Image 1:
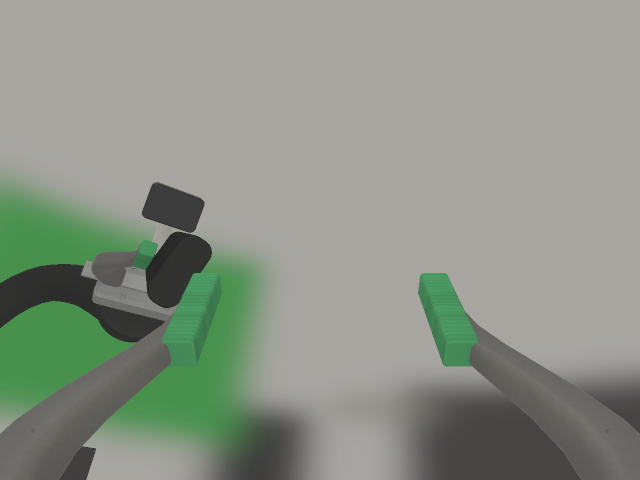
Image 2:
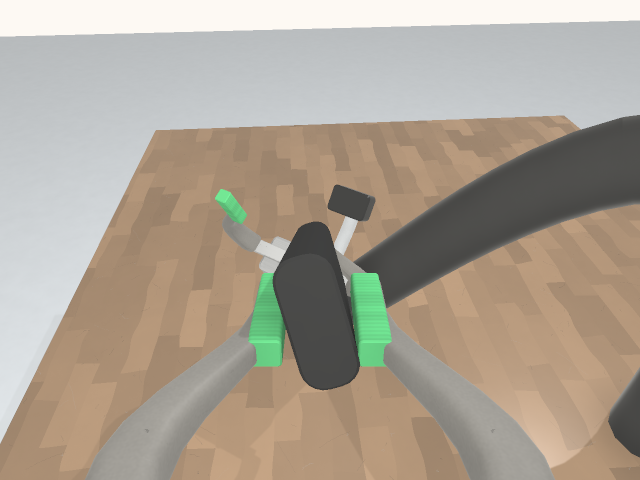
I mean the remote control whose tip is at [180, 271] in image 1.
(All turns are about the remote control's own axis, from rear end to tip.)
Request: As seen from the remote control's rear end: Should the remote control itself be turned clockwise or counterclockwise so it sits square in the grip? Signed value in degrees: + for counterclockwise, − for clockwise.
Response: -16.3
